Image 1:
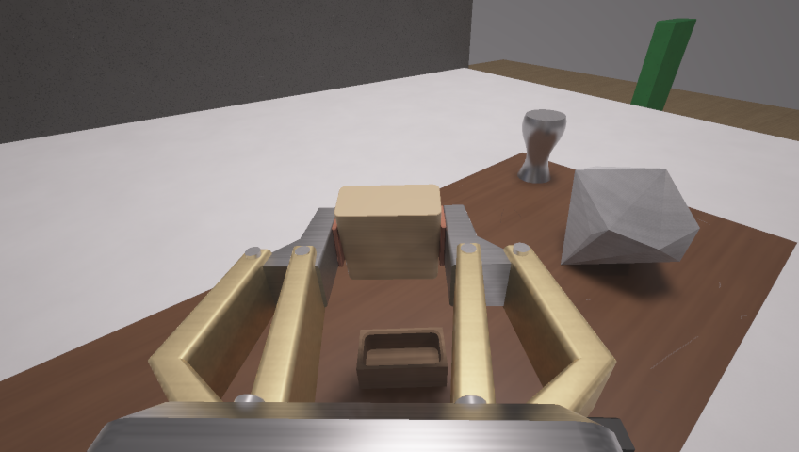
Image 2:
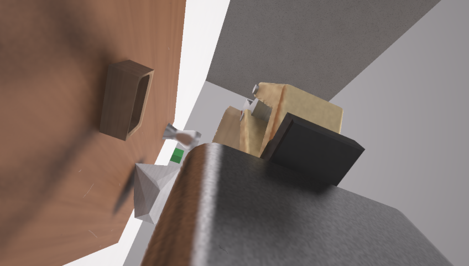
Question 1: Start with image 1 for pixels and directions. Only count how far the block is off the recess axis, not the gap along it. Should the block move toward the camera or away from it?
toward
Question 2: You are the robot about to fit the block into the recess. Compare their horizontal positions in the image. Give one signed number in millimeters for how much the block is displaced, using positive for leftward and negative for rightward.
+1.3 mm
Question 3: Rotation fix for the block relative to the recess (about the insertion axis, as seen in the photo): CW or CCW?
CCW
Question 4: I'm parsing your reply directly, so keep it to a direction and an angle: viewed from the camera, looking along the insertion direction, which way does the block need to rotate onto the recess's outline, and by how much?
counterclockwise 2°
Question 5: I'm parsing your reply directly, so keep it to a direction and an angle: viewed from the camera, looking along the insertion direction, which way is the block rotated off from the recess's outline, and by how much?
clockwise 2°
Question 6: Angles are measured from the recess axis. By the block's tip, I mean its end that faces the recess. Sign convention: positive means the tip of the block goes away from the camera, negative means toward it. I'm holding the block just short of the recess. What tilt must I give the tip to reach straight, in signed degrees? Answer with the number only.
-11
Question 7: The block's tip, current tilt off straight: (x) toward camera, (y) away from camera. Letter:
y
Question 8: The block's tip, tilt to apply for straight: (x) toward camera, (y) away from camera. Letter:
x
